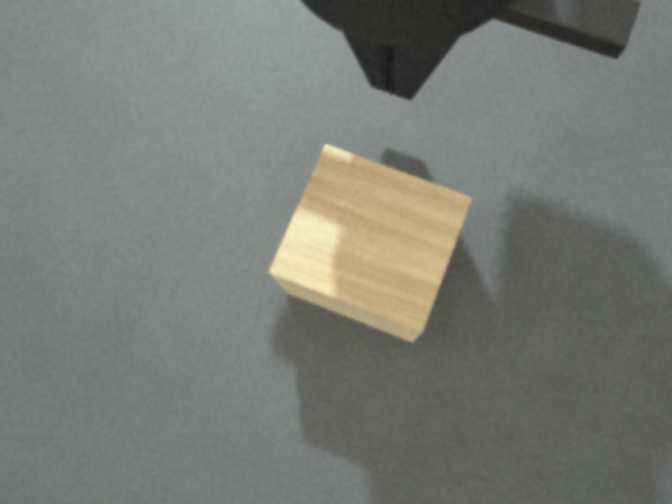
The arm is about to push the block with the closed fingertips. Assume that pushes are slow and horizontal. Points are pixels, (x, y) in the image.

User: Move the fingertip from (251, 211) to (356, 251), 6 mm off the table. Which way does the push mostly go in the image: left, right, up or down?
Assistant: right

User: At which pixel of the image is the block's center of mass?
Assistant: (371, 249)

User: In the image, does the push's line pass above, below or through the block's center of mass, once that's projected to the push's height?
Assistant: Through it

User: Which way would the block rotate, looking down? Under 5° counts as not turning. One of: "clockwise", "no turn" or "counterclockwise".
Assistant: no turn
